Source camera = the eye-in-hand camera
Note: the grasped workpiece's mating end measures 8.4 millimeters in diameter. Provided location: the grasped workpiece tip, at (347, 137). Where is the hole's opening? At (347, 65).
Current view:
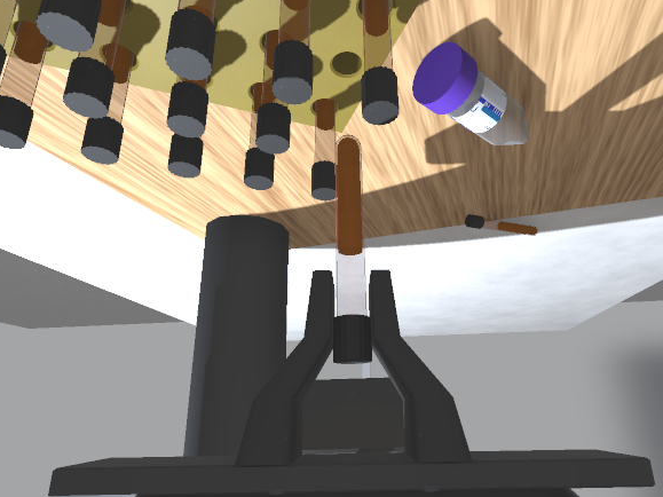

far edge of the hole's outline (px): (347, 76)
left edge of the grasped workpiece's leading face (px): (342, 137)
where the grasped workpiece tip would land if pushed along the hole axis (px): (346, 51)
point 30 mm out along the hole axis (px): (348, 136)
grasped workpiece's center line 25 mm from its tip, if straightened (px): (348, 207)
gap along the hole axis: 35.0 mm
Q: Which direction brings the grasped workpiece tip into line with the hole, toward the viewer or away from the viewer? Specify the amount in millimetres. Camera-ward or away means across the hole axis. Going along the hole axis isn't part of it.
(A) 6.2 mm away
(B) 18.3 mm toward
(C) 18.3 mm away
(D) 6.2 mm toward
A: A
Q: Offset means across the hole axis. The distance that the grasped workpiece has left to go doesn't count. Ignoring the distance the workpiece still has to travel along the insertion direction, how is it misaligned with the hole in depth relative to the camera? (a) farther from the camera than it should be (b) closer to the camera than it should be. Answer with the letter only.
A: b
